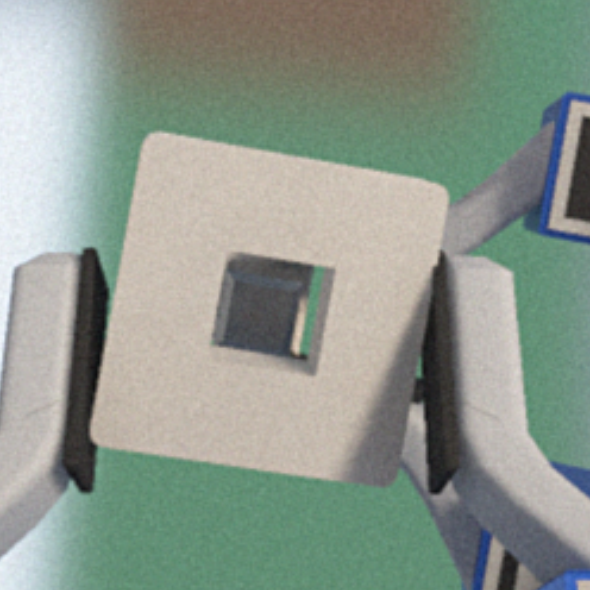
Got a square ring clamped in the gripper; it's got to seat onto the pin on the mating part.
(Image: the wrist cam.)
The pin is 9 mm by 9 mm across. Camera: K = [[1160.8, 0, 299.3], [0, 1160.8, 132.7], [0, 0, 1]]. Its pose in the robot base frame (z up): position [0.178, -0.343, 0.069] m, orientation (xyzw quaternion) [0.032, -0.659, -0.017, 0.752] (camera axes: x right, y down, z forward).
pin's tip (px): (258, 315)
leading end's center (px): (265, 301)
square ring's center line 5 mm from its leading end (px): (270, 310)
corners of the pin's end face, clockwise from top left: (234, 280), (293, 291), (282, 350), (223, 340)
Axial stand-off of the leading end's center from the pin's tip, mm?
Hard to tell from nearly end-on: about 1 to 16 mm. A look from the side would settle it.
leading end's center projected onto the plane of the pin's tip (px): (264, 288)
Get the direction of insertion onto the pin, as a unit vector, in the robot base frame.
[-1.00, 0.00, 0.09]
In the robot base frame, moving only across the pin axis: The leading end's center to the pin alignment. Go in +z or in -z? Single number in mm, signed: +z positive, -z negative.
-1
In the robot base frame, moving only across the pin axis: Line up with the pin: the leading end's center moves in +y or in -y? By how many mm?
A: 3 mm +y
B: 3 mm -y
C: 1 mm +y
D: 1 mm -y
A
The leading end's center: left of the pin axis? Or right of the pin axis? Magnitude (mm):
1 mm right
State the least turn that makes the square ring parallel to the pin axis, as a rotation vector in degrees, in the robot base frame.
[0, 5, -3]
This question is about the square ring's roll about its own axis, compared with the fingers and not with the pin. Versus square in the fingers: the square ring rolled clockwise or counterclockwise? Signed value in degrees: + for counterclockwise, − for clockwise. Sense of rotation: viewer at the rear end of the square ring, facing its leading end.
-10
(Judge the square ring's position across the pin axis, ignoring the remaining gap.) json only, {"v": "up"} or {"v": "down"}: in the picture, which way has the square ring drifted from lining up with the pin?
{"v": "up"}
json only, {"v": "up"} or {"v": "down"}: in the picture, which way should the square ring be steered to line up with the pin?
{"v": "down"}
